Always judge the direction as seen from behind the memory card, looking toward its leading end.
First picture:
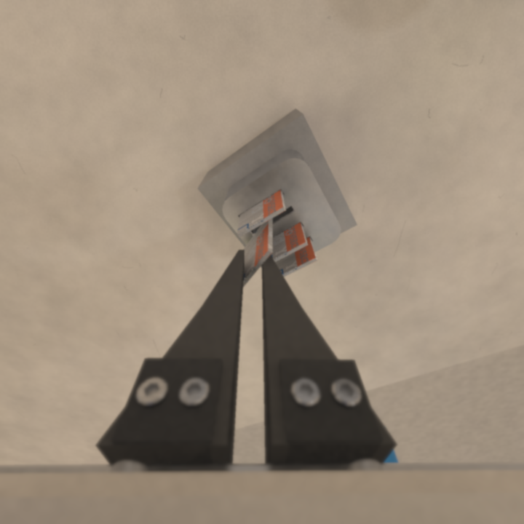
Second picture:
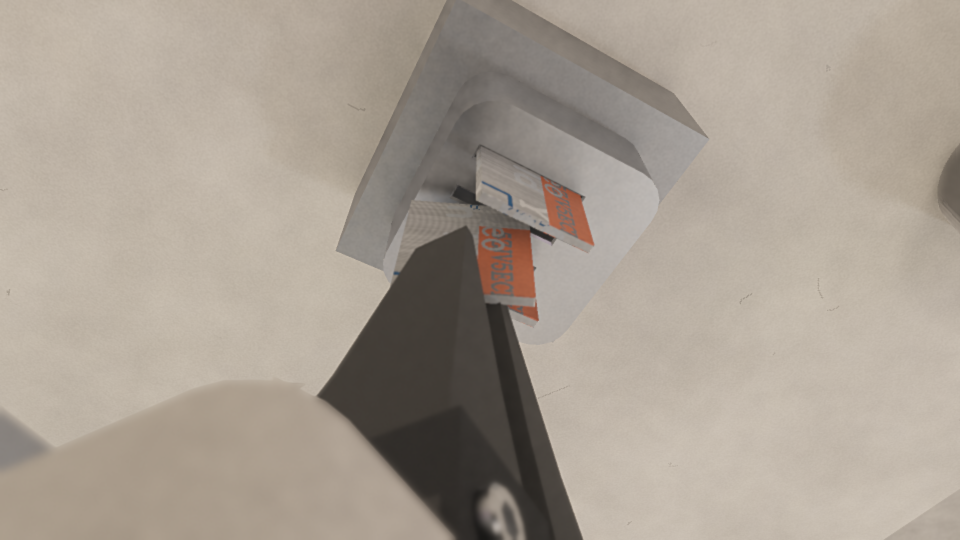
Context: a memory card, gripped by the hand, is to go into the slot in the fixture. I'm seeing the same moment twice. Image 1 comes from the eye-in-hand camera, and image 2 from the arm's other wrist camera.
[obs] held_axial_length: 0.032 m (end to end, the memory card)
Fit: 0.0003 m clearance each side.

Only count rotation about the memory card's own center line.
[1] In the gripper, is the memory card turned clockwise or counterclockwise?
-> clockwise
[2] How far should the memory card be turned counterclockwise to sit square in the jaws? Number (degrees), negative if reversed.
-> 31.2
